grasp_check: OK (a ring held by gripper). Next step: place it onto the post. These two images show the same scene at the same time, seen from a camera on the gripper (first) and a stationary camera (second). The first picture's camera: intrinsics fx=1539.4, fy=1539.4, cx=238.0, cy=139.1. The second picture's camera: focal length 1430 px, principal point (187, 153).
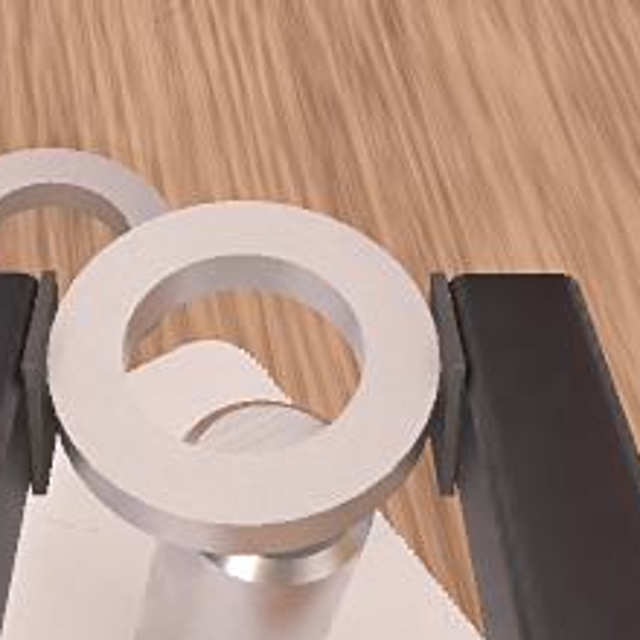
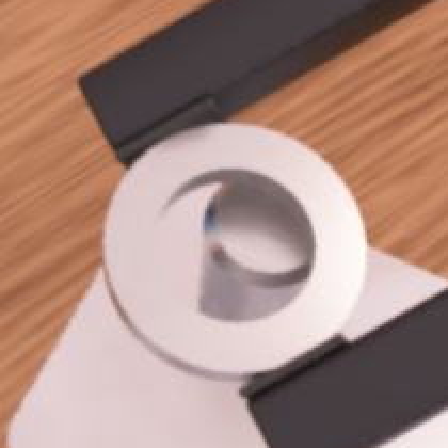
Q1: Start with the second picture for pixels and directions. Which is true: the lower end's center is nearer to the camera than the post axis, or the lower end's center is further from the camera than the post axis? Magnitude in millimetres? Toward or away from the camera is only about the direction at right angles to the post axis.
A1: 7.4 mm nearer

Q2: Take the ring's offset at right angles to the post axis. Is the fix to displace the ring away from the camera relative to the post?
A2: Yes

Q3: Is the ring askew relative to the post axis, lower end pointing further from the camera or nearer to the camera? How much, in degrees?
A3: 7° further

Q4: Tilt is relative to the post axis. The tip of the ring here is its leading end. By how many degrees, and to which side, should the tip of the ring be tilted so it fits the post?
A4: 5° to the right

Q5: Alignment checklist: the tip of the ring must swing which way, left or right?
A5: right

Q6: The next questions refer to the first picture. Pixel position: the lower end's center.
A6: (243, 383)

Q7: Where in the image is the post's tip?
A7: (275, 479)

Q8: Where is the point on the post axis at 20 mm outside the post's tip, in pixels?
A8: (315, 349)

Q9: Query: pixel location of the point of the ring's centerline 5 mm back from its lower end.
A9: (243, 351)

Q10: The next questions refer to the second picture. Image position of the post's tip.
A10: (270, 222)

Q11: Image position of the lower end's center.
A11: (230, 256)

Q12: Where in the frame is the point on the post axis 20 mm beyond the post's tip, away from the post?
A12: (280, 150)

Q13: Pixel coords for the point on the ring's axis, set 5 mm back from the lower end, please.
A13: (235, 244)

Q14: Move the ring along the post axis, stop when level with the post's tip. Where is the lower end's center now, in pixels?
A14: (230, 265)

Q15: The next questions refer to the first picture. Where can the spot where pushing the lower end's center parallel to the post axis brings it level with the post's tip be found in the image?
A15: (239, 399)

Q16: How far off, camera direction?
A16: 7.2 mm too far from the camera.

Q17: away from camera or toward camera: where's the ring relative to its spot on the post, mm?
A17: away from camera, 7.2 mm
